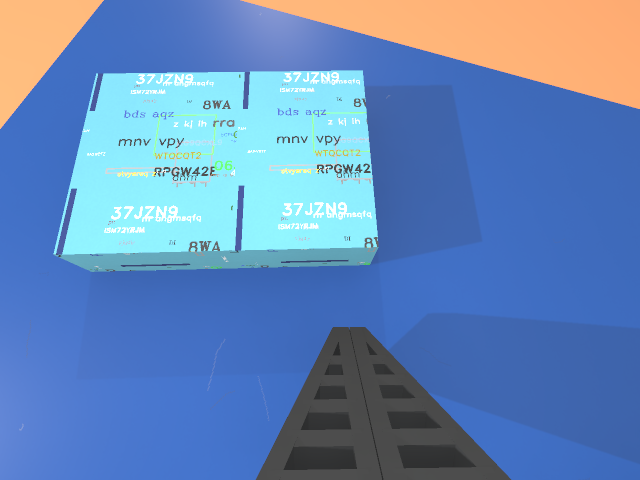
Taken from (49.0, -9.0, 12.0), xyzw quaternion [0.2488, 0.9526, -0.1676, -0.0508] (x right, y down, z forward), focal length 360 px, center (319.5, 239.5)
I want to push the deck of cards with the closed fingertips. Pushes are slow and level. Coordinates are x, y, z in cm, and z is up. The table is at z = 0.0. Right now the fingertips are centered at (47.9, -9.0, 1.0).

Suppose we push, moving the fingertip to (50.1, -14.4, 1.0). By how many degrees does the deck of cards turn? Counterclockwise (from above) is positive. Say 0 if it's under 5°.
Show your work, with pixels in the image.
The push goes from (348, 353) to (205, 236).
In the image, it goes mostly left.
The center of mass is at (231, 168).
The push's line passes below the center of mass.
Pushing left, below the center of mass, turns it clockwise.
Answer: -12

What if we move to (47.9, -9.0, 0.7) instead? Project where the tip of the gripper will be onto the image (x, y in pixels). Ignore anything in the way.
(347, 353)
